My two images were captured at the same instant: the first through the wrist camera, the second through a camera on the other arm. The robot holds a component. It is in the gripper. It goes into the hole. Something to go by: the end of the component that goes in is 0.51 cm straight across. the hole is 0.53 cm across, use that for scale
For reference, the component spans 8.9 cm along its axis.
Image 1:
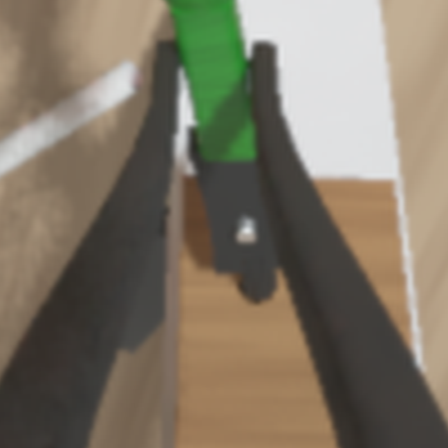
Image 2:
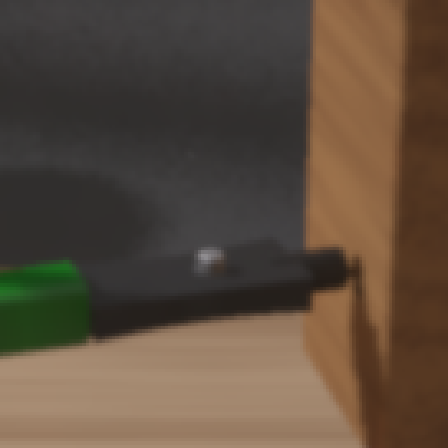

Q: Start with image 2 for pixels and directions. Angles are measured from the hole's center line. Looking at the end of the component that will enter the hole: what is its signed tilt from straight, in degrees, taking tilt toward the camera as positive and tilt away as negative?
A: -8°

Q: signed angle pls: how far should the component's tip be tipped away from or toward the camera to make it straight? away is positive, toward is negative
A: -8°

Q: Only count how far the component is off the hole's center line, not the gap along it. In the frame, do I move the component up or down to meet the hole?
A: down

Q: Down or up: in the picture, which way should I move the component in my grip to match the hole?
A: down

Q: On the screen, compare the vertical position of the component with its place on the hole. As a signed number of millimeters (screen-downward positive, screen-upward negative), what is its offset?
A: -1 mm

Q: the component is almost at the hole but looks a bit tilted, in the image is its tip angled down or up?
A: its tip is angled up.

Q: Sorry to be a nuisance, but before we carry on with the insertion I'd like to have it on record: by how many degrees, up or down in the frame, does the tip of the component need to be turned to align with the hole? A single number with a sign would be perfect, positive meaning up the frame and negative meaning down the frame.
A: -2°
